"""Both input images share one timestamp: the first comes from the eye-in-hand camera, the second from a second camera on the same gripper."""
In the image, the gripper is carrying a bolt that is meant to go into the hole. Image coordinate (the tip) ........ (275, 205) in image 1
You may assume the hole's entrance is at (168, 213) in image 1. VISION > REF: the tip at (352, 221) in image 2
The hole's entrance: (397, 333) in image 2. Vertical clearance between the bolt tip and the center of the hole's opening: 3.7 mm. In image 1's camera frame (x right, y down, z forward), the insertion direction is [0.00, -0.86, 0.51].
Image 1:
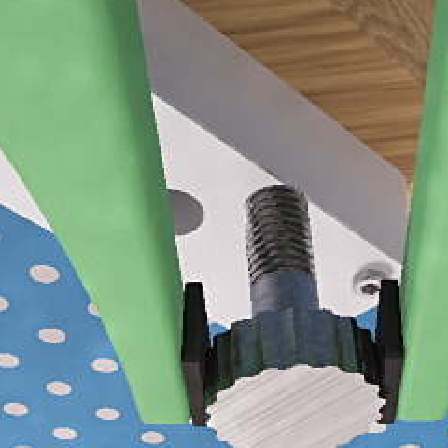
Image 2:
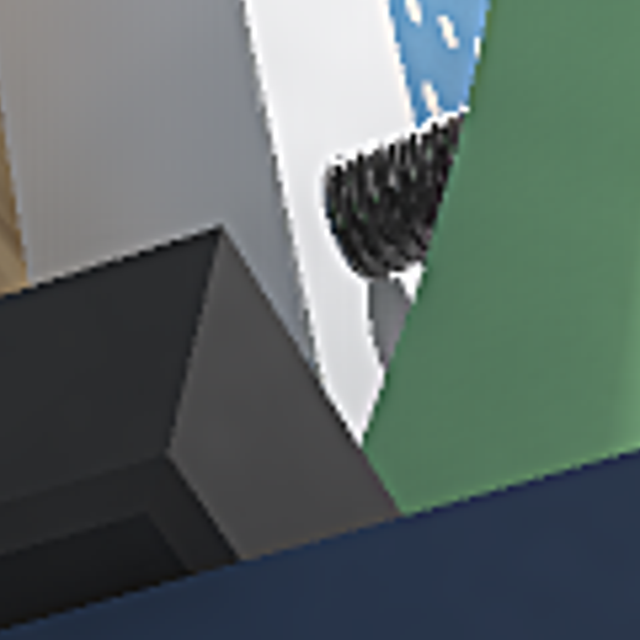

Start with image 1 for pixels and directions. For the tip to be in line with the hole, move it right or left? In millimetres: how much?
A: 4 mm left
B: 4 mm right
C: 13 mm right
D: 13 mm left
D
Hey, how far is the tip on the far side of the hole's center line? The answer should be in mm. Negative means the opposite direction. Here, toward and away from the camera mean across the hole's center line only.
-7
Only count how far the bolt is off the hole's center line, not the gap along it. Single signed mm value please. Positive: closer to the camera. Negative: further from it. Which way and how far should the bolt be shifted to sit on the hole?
-7
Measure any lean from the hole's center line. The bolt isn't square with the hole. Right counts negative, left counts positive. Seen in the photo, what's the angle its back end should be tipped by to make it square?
4°
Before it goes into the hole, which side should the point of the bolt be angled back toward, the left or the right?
It should be angled back toward the right.
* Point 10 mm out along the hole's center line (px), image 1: (164, 276)
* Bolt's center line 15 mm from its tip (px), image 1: (285, 306)
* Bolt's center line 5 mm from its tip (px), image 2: (426, 193)
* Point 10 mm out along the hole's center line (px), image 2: (539, 290)
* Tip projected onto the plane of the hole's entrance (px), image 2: (295, 239)
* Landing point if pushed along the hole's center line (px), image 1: (275, 181)
